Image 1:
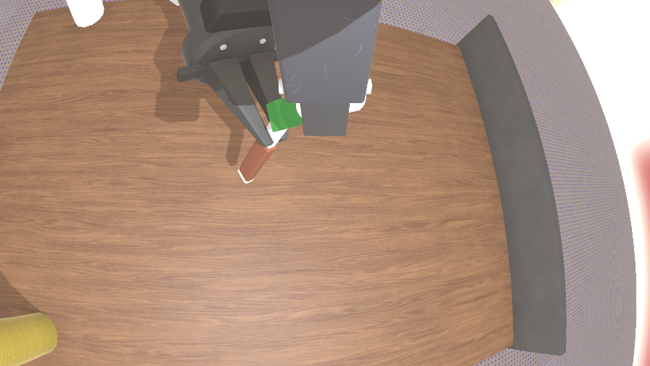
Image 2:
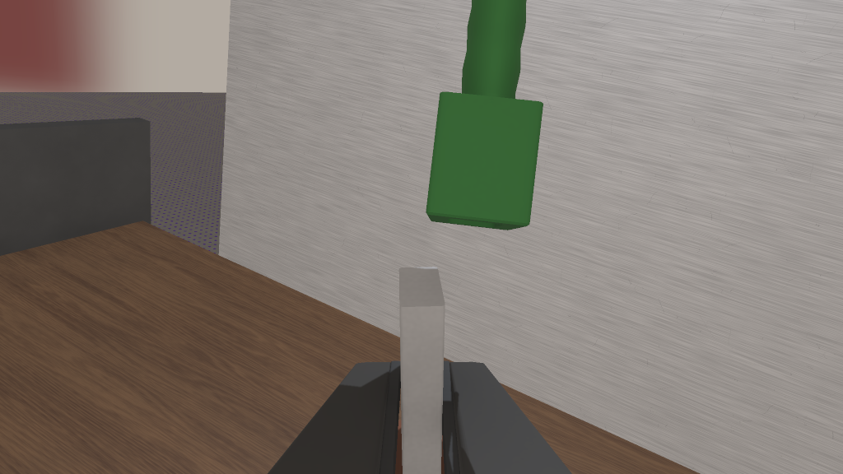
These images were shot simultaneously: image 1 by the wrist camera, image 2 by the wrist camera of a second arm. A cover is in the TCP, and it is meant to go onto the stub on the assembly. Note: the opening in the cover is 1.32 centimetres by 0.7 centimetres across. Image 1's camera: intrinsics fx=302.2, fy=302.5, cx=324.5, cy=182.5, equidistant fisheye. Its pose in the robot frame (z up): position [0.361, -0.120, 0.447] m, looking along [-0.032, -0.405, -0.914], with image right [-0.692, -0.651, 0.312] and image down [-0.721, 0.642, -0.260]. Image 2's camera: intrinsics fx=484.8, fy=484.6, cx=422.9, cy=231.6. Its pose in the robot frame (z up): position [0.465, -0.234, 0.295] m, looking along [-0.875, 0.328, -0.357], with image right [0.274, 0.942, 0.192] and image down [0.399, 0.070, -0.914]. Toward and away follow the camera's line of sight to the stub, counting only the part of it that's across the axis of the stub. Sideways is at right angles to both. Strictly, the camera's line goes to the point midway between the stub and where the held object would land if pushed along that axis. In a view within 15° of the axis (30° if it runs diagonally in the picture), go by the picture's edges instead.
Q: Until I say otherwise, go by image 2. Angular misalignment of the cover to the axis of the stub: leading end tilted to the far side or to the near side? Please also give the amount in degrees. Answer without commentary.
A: Near side, 23°

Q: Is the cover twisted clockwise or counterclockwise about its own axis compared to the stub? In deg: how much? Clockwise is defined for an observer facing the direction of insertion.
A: Clockwise, 7°

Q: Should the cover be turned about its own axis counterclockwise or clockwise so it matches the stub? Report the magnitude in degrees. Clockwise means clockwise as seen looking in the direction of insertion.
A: Counterclockwise, 7°

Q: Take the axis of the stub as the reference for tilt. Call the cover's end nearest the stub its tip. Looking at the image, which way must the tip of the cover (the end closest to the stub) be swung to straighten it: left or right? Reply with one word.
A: right

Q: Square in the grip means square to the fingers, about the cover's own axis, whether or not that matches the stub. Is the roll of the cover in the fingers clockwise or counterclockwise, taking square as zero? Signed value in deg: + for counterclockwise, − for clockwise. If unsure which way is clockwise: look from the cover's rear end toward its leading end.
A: 31

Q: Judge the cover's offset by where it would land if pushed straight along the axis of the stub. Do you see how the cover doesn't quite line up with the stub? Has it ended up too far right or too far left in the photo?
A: It's ended up too far right.

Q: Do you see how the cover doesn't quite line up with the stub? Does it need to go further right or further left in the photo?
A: It needs to go further left.
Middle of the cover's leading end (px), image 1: (277, 116)
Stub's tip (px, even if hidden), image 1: (281, 120)
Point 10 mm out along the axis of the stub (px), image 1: (286, 113)
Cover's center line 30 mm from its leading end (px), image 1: (298, 109)
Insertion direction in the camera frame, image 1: [-0.46, 0.33, 0.82]
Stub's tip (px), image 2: (420, 285)
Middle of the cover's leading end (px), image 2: (473, 223)
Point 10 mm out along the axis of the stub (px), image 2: (420, 220)
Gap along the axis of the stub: 9.6 mm
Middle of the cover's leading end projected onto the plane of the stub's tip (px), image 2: (470, 285)
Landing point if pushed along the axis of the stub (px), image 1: (272, 123)
